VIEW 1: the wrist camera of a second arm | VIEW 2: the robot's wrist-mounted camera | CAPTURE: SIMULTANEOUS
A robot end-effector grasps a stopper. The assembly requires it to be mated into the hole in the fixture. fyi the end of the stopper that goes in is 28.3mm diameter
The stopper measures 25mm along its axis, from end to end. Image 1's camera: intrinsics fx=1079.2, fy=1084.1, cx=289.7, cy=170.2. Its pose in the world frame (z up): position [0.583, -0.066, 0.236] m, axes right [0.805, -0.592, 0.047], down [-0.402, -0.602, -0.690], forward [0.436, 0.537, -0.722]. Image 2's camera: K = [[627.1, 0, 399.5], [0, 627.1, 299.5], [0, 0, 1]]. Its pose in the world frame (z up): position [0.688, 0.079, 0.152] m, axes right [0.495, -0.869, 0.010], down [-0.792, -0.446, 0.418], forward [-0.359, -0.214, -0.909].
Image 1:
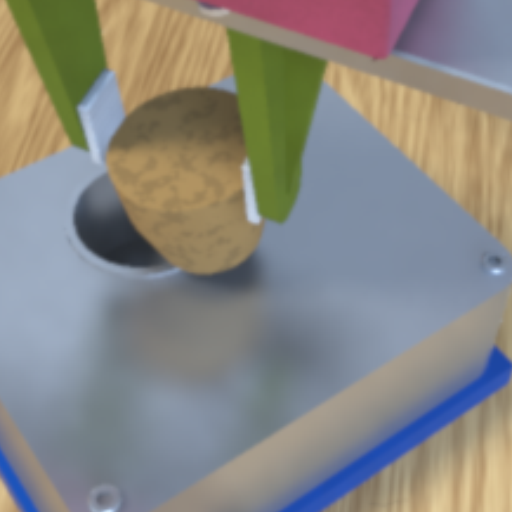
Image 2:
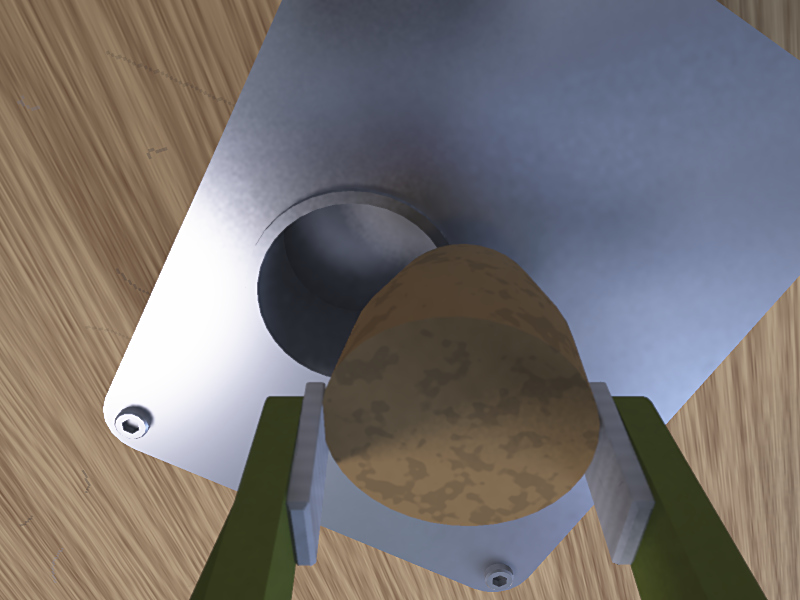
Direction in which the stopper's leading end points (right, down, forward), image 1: [0.11, 0.65, 0.75]
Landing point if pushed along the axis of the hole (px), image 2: [460, 300]
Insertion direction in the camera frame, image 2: [-0.01, -0.42, 0.91]
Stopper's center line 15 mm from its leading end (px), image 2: [459, 376]
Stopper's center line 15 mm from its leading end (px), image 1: [197, 181]
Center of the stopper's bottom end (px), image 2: [463, 311]
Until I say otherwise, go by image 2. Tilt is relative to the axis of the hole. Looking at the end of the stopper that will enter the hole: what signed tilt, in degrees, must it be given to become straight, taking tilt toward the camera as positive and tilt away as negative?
-6°
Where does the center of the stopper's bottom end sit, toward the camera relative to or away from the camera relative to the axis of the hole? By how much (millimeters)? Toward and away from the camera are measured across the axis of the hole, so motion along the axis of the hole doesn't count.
1.4 mm away
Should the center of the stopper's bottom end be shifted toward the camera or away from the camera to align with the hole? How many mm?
1.4 mm toward
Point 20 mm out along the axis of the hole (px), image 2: [344, 367]
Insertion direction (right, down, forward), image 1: [-0.05, 0.69, 0.72]
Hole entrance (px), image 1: [143, 213]
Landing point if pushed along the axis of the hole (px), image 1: [210, 241]
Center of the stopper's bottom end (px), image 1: [210, 229]
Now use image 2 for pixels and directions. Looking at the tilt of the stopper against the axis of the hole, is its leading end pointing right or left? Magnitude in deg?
7° right
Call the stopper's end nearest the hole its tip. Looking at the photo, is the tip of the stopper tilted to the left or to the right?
To the right.
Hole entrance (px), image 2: [354, 297]
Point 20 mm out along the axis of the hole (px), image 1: [138, 143]
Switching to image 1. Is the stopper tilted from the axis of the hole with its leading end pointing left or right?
Right
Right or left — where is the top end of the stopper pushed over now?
It is pushed over to the left.
